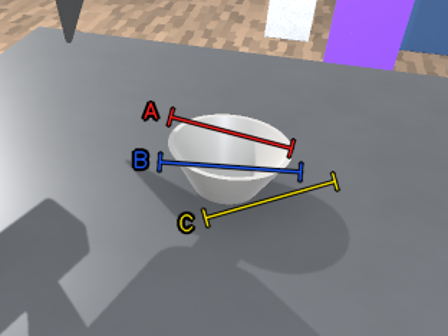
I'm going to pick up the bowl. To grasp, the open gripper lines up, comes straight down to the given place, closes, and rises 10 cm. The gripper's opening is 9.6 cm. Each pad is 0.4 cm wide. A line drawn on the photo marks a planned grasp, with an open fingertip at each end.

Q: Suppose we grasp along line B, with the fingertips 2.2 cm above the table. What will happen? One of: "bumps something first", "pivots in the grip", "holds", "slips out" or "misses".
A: holds
